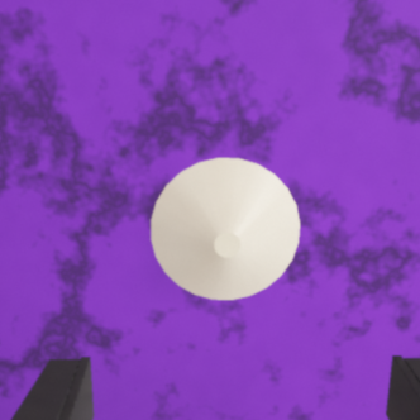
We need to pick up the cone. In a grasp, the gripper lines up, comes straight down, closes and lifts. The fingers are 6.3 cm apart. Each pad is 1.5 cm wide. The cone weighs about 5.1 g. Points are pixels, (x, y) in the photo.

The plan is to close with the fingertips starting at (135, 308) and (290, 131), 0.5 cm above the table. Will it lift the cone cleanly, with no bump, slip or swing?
No
